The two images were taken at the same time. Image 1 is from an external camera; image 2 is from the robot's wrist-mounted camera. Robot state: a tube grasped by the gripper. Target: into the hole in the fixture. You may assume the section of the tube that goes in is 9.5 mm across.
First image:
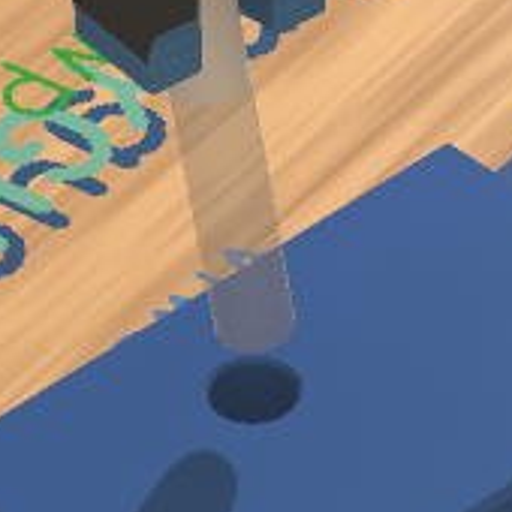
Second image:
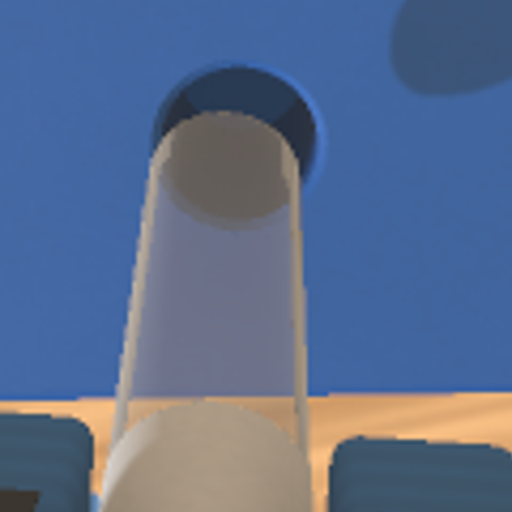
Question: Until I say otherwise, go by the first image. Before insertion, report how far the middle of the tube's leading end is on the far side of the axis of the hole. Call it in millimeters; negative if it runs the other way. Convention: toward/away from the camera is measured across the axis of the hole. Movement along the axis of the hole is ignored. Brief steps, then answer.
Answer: The first image: leading end at (256, 332), hole at (252, 389)
The second image: leading end at (224, 173), hole at (239, 145)
Let g be the gap along the axis, d the offset away from the first image's camera, and s the offset to the right in the first image
s ≈ 0.7 mm
In the first image it looks 6.7 mm out along the axis: 0.75 g + 0.67 d = 6.7
In the second image it looks -0.8 mm across the axis (right is positive): -0.6 d - 0.8 s = -0.8
Solving: g = 8.6 mm, d = 0.4 mm
So: 0.4

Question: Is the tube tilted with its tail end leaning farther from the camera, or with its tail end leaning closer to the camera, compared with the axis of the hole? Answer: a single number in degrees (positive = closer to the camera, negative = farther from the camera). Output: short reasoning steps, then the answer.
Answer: If it were straight, the tube would be seen about 49° from end-on
It's seen about 59° from end-on
Its tail end leans 59 - 49 = 10° farther from the camera, so its leading end points closer to the camera
So: -10

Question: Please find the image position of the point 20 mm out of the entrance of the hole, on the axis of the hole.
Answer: (247, 261)

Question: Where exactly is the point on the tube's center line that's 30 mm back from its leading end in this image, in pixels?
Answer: (214, 111)

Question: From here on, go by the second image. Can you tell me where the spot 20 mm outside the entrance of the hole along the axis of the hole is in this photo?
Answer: (235, 223)

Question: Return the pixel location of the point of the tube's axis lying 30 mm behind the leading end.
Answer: (210, 444)

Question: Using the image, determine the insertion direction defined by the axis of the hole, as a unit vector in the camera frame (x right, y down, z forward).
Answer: [0.05, -0.19, 0.98]

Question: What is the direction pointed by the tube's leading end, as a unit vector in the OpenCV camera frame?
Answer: [0.05, -0.39, 0.92]

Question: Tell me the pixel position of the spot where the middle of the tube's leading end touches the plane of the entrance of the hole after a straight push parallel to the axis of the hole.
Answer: (226, 143)

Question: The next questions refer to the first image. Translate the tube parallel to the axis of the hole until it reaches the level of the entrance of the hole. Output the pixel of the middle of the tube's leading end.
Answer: (258, 387)

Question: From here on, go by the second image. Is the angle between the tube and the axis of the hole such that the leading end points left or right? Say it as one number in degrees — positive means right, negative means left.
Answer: 0
